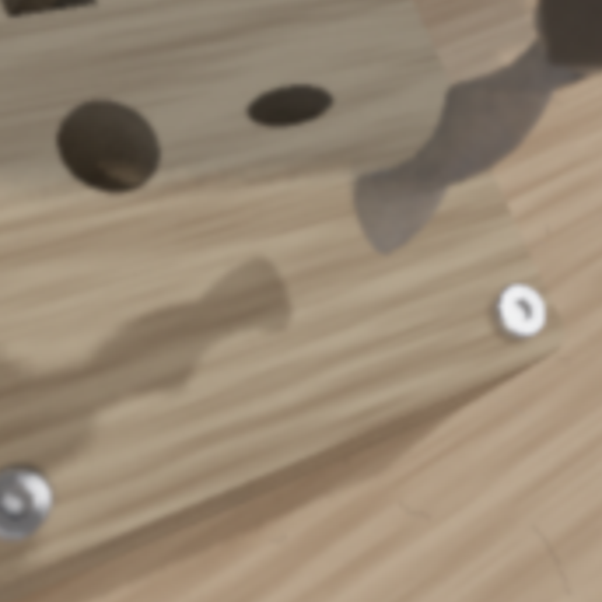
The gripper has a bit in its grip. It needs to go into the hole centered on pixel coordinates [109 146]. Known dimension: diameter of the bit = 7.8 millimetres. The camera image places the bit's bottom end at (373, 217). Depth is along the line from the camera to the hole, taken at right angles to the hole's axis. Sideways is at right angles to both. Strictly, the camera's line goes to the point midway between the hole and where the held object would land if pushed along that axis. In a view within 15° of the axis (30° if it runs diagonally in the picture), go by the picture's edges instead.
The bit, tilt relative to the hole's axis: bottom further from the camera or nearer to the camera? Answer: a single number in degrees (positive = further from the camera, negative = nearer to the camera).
3
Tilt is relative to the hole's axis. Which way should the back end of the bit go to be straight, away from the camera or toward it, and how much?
Away from the camera, 3 degrees.
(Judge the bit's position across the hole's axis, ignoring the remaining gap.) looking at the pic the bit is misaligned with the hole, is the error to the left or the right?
to the right
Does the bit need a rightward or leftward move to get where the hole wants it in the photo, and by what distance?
Leftward, 23 mm
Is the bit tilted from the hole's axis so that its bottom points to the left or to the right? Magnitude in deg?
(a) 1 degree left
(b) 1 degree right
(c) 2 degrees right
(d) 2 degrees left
c
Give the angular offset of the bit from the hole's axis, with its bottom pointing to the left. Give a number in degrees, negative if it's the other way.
-2
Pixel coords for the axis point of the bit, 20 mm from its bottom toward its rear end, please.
(468, 131)
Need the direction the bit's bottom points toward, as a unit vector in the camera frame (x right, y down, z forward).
[-0.53, 0.43, 0.73]
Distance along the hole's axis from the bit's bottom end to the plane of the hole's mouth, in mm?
12 mm
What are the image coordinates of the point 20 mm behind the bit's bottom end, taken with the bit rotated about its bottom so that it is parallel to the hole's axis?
(477, 129)
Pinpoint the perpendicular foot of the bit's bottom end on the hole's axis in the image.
(152, 91)
